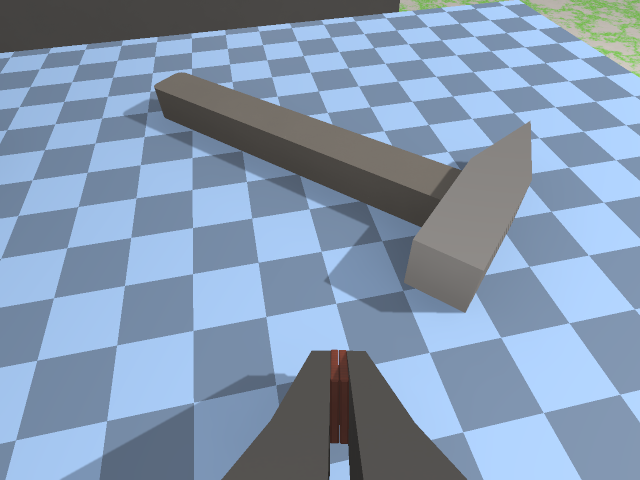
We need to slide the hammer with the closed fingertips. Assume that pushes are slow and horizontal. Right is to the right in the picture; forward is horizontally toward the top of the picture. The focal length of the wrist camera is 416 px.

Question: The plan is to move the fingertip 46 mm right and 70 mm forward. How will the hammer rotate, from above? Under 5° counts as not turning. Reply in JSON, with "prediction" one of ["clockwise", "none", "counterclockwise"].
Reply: {"prediction": "none"}

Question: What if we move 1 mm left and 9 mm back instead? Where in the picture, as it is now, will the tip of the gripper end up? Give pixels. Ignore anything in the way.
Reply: (334, 404)

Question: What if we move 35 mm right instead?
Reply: (449, 375)
